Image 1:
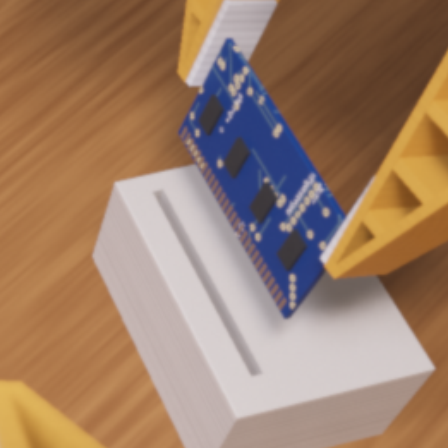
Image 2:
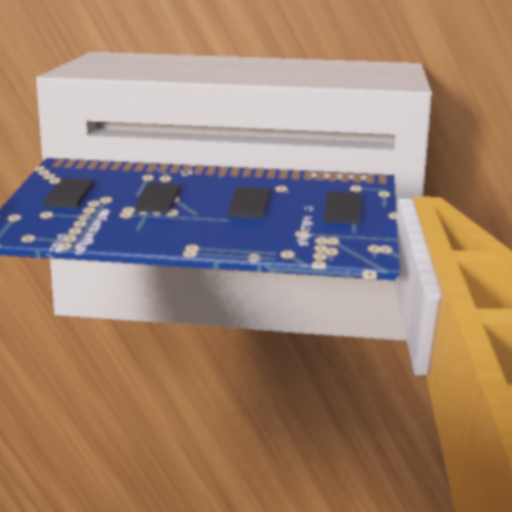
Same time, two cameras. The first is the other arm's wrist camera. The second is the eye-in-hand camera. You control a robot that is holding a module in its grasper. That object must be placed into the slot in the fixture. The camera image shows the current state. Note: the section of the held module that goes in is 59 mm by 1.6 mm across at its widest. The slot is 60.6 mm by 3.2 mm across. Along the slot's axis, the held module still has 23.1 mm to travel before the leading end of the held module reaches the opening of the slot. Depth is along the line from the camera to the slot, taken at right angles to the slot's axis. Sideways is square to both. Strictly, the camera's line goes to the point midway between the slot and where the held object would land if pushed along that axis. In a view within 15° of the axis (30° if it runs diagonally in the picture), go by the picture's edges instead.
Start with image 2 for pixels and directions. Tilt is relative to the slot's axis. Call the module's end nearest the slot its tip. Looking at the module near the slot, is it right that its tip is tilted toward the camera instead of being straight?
Yes

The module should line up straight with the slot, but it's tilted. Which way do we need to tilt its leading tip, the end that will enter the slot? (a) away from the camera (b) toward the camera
a

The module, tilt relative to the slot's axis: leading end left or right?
left
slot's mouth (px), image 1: (205, 278)
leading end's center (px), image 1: (230, 221)
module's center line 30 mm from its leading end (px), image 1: (286, 131)
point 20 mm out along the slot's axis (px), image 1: (227, 229)
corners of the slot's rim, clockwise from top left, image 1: (152, 191), (163, 189), (263, 373), (251, 376)
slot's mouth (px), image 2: (237, 135)
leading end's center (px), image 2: (216, 169)
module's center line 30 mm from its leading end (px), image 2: (178, 259)
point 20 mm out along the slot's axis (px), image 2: (219, 163)
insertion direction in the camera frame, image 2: [0.13, -0.33, 0.94]
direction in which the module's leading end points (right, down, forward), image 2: [0.12, -0.45, 0.89]
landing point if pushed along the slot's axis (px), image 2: (237, 135)
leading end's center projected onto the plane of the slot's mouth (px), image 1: (205, 278)
